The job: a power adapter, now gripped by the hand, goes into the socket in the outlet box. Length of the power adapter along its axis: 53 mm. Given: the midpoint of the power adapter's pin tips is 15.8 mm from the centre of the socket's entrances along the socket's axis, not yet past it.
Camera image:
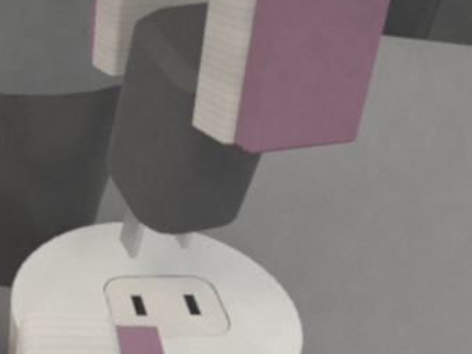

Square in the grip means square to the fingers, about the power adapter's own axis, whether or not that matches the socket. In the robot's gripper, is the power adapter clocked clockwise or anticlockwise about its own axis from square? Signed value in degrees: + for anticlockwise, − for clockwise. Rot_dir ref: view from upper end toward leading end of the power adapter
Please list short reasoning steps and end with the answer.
Across its leading end, its midline runs from [124, 250] to [181, 239]
Square in the fingers, that would run from [124, 250] to [181, 238]
So it's rolled about 1° clockwise
=> -1
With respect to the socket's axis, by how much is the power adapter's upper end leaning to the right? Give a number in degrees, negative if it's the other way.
4
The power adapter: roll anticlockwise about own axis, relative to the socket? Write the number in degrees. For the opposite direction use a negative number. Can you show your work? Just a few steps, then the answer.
Across its leading end, its midline runs from [124, 250] to [181, 239]
Matched to the socket, that would run from [122, 244] to [184, 244]
So it's rolled about 14° anticlockwise
=> 14
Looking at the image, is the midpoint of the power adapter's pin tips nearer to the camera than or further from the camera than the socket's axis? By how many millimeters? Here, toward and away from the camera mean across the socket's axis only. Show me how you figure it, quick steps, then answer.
Leading end at [153, 244], socket at [165, 305]
Gap along the axis ≈ 15.8 mm
Pushed straight in, it lands at [143, 297]
Its miss has a component of 3.2 px further from the camera
Scale that way ≈ 2.68 px/mm
Offset = 3.2 / 2.68 = 1.2 mm
=> 1.2 mm further
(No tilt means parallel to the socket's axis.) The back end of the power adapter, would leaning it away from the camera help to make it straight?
Yes
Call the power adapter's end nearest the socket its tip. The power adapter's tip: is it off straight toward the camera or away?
Away, by 9°.
